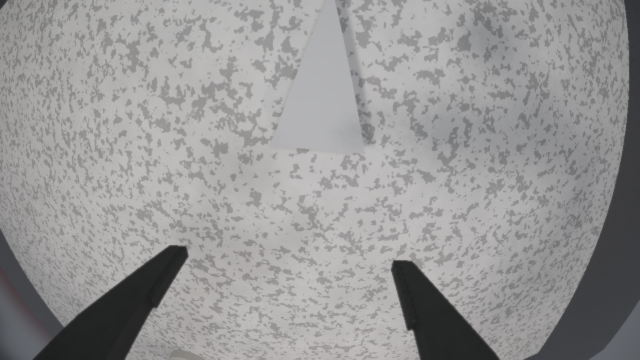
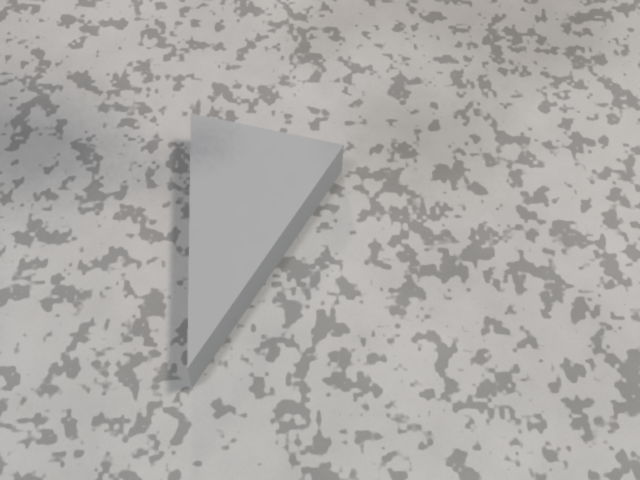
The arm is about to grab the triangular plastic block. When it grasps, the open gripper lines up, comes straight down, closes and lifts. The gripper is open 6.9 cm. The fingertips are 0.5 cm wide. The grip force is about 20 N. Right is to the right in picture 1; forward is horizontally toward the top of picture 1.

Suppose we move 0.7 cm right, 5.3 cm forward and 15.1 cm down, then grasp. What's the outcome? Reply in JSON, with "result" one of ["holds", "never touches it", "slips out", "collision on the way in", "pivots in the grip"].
{"result": "holds"}

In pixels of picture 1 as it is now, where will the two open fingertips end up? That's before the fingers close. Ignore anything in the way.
(274, 73) and (362, 77)

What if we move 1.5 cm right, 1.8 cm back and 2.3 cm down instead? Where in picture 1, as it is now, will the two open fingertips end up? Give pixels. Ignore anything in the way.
(249, 254) and (407, 260)

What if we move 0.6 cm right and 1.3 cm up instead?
(190, 276) and (420, 290)
